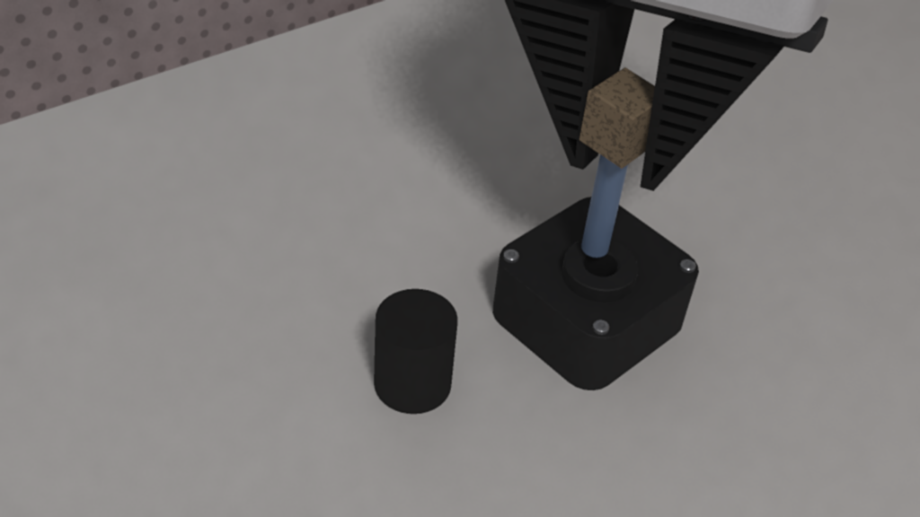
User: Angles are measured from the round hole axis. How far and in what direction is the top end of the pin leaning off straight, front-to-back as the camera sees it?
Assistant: 3° toward the camera

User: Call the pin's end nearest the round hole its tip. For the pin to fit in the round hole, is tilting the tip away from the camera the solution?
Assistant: No

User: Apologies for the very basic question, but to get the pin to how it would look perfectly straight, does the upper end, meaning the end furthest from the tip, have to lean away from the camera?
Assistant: Yes

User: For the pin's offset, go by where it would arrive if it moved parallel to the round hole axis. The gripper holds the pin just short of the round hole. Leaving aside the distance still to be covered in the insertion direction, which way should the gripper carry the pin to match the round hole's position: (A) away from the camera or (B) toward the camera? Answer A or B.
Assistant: B

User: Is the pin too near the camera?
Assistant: No

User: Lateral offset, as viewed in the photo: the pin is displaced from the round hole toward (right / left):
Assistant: Left

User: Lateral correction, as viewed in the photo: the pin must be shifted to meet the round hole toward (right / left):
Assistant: Right
